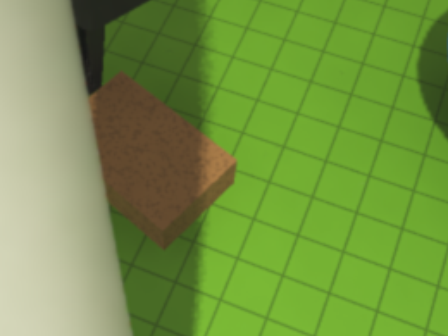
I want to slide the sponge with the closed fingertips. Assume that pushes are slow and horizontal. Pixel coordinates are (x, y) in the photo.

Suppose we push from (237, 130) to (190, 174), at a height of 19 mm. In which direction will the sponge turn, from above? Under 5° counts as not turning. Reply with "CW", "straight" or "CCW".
CW
